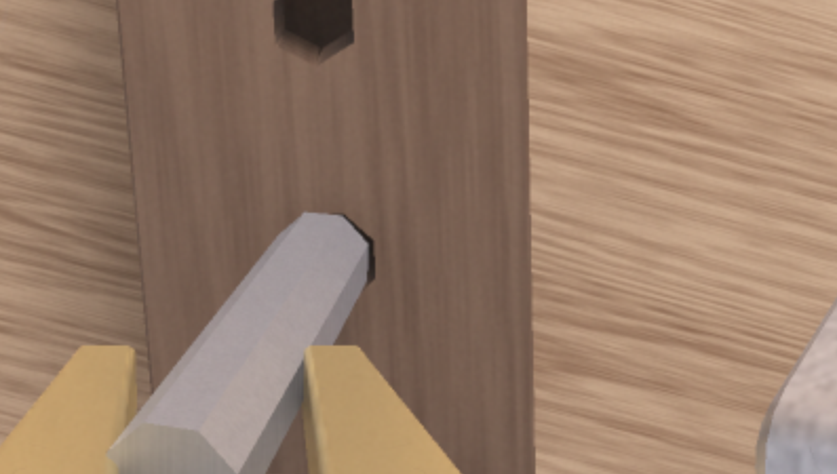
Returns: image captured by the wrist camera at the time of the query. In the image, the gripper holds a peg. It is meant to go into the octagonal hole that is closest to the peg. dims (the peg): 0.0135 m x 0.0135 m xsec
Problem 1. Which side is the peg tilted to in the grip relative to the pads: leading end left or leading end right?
right
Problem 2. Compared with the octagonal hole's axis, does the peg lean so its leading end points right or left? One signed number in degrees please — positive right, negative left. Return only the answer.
+9
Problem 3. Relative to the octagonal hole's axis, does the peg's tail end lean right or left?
left
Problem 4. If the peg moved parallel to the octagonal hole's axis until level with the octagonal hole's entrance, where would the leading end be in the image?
[323, 252]
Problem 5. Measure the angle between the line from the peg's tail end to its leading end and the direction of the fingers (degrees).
18
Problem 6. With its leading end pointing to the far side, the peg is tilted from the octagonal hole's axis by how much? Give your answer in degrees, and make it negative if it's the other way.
-1
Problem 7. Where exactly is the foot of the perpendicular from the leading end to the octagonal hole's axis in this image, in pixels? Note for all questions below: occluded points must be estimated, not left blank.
[325, 265]
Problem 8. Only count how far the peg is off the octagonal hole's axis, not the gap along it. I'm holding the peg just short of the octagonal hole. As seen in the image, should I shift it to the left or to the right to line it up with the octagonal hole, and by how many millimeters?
To the right, 0.7 mm
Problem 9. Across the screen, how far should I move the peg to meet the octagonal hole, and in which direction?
0.7 mm to the right
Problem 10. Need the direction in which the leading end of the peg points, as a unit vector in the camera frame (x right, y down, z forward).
[0.29, -0.22, 0.93]
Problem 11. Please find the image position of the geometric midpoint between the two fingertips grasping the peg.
[219, 377]
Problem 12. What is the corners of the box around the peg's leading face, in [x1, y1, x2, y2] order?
[278, 212, 368, 301]
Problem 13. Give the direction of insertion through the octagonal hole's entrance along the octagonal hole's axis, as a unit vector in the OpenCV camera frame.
[0.14, -0.23, 0.96]
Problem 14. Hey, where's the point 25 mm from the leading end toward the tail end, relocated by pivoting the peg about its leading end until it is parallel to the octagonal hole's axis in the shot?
[310, 323]
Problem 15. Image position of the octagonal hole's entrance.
[326, 260]
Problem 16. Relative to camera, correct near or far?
Far
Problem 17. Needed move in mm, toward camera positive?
-1.1 mm
